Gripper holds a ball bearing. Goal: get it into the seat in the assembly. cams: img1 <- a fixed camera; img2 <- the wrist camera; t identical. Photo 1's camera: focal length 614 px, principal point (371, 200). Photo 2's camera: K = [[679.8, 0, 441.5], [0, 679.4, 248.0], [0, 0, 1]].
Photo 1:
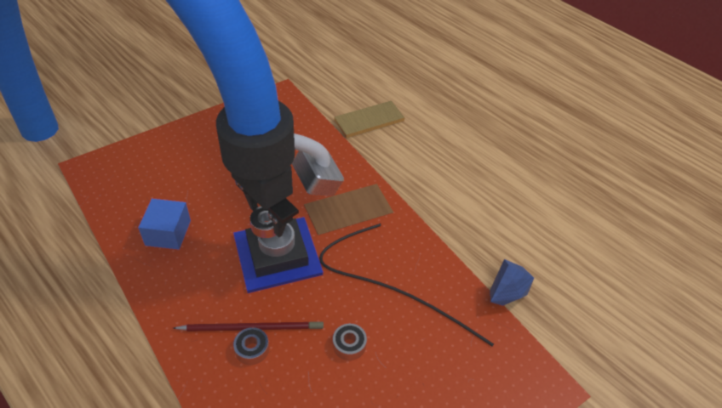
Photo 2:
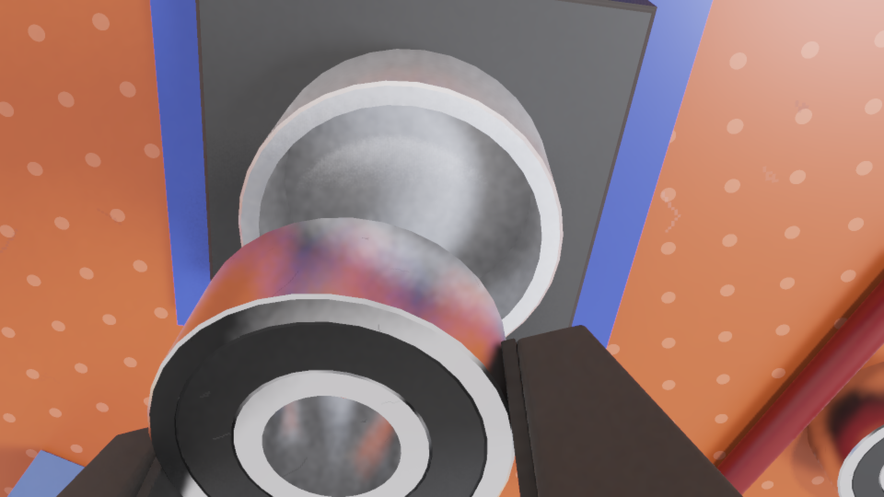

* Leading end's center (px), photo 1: (267, 225)
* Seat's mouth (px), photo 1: (275, 233)
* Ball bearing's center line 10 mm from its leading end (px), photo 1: (266, 219)
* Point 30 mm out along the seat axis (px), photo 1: (273, 215)
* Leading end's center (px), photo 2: (352, 354)
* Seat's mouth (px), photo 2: (400, 242)
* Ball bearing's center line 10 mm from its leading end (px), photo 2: (337, 421)
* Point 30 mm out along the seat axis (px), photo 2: (370, 425)
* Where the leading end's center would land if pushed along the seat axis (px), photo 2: (366, 291)
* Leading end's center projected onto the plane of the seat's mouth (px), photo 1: (268, 232)
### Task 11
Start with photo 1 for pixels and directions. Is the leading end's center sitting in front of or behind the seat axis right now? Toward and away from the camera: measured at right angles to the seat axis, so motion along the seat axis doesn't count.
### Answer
Behind
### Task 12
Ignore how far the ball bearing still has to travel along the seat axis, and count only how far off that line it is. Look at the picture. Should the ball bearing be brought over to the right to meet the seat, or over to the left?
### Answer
right
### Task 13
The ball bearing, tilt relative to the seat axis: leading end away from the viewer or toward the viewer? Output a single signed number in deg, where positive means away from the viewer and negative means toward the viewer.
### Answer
0
